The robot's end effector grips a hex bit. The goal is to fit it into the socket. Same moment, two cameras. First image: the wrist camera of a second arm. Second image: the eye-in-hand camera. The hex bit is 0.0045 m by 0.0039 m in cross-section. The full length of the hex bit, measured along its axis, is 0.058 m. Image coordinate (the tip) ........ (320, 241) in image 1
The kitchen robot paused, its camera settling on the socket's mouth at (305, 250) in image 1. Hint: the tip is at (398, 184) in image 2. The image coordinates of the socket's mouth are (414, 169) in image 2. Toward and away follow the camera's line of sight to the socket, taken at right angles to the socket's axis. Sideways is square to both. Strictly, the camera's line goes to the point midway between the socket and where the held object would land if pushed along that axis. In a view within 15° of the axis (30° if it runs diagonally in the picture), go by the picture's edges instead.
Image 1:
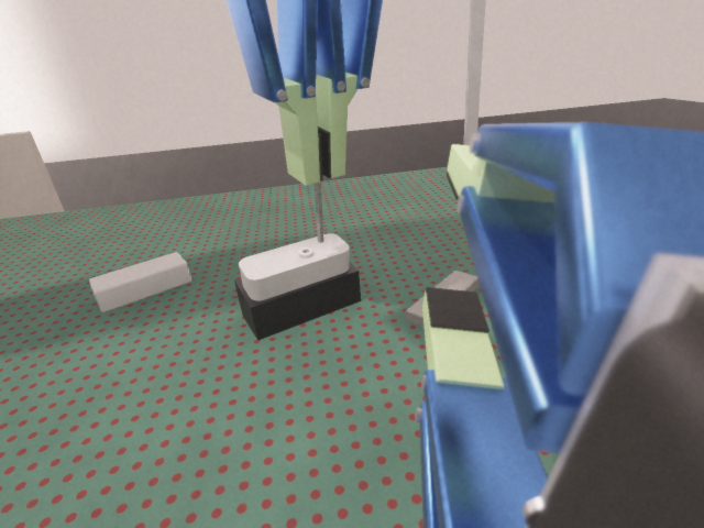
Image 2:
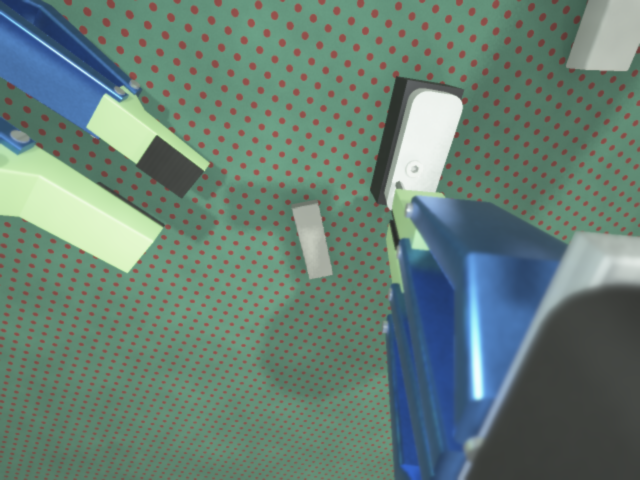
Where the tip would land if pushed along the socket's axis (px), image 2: (396, 178)
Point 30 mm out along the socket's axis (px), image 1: (302, 209)
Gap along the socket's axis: 0.97 cm
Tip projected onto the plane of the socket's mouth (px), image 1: (321, 254)
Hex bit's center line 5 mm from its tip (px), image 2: (399, 187)
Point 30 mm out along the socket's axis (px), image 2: (424, 187)
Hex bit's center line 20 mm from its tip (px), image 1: (319, 213)
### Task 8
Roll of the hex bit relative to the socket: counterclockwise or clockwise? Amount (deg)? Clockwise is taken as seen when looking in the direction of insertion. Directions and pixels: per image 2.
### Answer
Hard to tell from this view: somewhere between 6 deg clockwise and 27 deg counterclockwise. A closer look or another angle would help.
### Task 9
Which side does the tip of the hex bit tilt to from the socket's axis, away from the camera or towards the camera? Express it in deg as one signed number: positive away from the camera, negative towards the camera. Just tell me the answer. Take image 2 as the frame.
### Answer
0
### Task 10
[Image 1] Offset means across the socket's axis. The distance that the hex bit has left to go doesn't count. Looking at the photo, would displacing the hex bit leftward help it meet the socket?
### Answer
Yes
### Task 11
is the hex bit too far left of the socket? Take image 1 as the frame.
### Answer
no
